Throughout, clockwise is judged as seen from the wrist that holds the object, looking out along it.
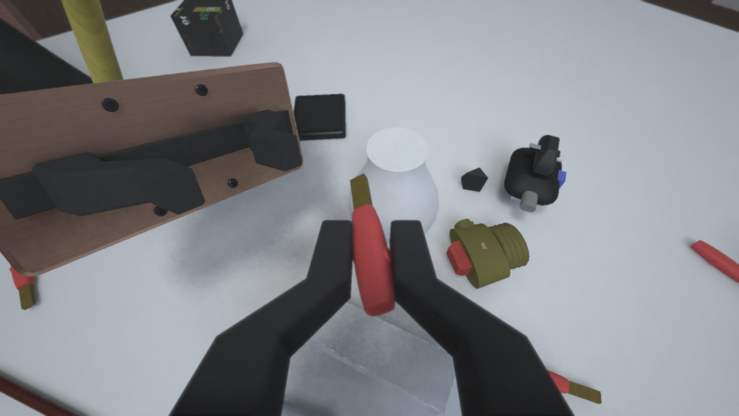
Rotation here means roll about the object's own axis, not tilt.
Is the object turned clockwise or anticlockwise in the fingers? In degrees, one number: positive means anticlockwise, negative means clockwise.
27.7
